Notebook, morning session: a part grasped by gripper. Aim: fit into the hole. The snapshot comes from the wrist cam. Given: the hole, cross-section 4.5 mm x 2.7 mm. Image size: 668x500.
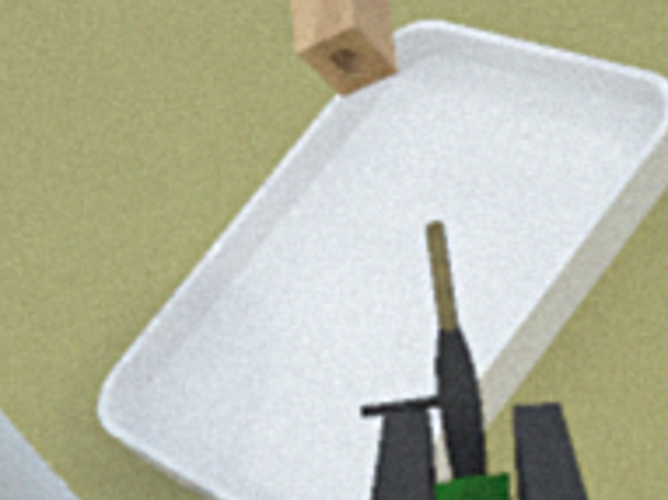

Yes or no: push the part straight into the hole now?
No. Turn the part 24° counterclockwise, as seen from its rear end. Shift the part 0.66 cm left and 0.30 cm closer to the camera. Then push it straight in.
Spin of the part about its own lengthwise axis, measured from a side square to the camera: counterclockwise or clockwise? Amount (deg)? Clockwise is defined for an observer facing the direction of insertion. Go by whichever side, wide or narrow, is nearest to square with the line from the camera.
Unclear from this view: probably between 20° clockwise and 12° counterclockwise. I'd look again from closer, or from another side.
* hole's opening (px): (348, 63)
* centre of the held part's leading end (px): (435, 231)
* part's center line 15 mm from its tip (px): (453, 359)
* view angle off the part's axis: 56°
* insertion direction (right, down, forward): [-0.14, -0.92, 0.36]
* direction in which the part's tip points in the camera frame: [-0.14, -0.92, 0.37]
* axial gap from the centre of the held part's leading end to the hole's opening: 1.97 cm
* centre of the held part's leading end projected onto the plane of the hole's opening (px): (412, 74)
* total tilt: 0°
